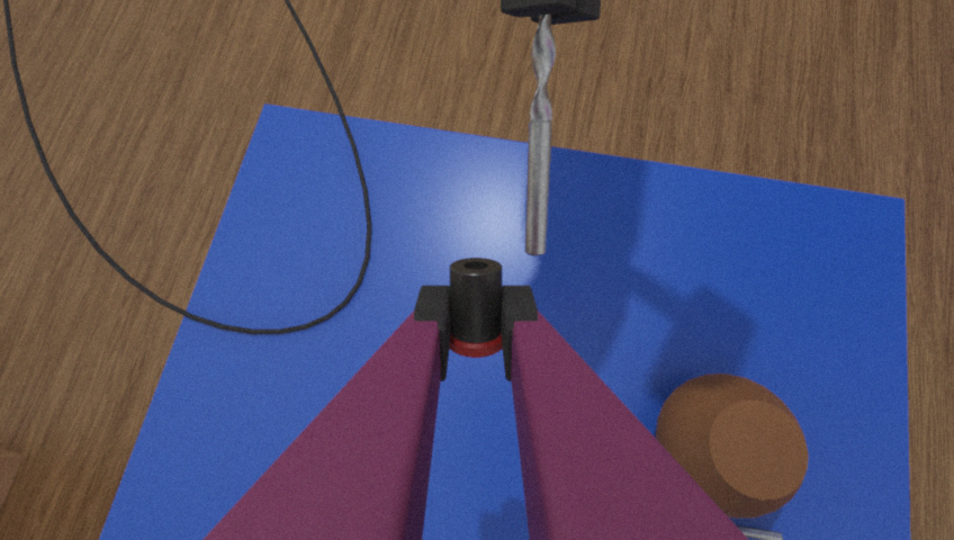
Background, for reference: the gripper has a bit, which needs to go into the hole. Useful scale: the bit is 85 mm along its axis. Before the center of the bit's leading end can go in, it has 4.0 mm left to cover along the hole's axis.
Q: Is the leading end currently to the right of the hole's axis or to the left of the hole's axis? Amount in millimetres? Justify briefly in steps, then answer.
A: Leading end at (535, 253), hole at (475, 265)
Gap along the axis ≈ 4.0 mm
Pushed straight in, it lands at (534, 265)
Its miss has a component of 58.7 px to the right
Scale that way ≈ 3.29 px/mm
Offset = 58.7 / 3.29 = 17.8 mm
=> right, 17.8 mm
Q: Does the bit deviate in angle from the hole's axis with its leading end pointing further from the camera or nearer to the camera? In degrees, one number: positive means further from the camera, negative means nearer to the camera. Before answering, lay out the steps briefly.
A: If it were straight, the bit would be seen about 73° from end-on
It's seen about 73° from end-on
Its back end leans 73 - 73 = 0°
=> 0
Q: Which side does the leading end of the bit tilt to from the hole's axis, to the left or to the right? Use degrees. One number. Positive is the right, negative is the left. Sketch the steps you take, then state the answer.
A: Leading end at (535, 253)
50 mm back along its center line: (542, 74)
If it were straight, that would be at (542, 74)
The difference has a component of 0.2 px to the left
At about 3.78 px/mm, that's 0.2 / 3.78 = 0.1 mm
Its back end leans asin(0.1 / 50) = 0° that way
=> 0
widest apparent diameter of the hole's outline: 24 px
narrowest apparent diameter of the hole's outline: 8 px
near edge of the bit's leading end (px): (535, 256)
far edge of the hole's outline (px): (476, 261)
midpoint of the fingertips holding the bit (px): (551, 16)
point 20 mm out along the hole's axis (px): (475, 200)
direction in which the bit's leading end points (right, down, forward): [0.00, 0.94, 0.33]
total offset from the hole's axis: 17.8 mm
